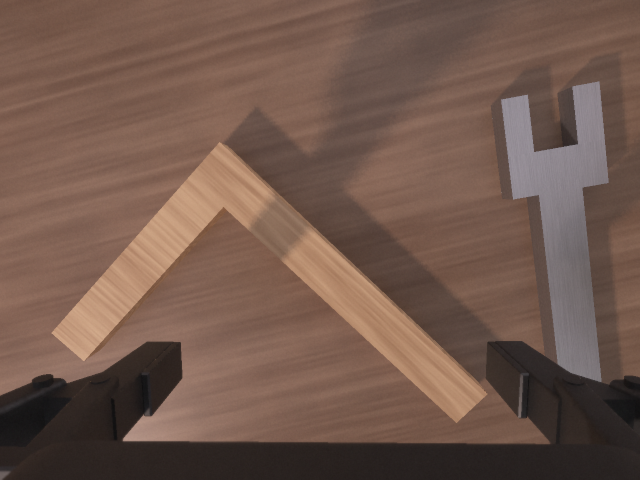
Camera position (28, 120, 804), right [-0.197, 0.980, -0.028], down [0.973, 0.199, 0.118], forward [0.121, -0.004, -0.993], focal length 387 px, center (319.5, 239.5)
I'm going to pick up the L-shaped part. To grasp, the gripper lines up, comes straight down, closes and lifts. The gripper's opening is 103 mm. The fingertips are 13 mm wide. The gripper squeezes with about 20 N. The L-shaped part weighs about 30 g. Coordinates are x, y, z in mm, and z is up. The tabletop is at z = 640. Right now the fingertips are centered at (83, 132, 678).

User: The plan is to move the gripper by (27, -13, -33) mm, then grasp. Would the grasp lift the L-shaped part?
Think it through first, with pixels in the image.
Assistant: Open fingertips: (172, 379) and (410, 380)
Their height above the table: 6 mm
Way in: a finger hits the L-shaped part at (414, 384).
Answer: No
